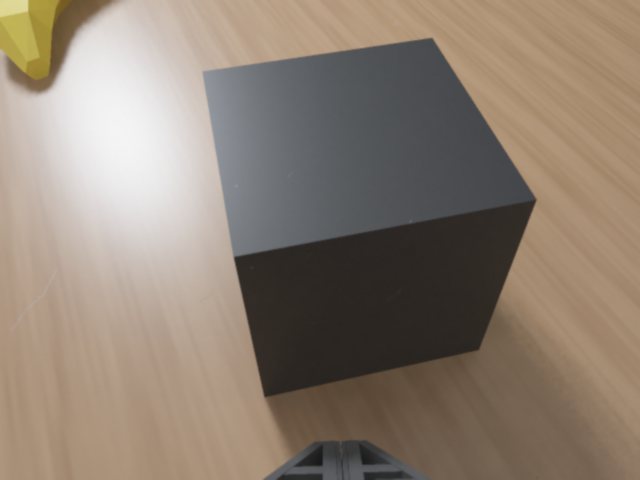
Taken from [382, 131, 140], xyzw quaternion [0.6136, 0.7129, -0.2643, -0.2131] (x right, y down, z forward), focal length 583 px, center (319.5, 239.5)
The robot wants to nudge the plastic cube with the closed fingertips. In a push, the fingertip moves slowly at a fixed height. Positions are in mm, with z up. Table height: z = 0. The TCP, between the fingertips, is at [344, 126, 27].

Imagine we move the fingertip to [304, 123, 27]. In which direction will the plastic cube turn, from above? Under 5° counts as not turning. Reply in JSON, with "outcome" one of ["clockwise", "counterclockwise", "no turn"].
{"outcome": "no turn"}

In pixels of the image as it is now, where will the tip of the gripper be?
[347, 287]

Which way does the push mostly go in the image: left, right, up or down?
up

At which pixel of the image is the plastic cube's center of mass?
[347, 218]

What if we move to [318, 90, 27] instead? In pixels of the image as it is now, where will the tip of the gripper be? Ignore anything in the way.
[195, 321]
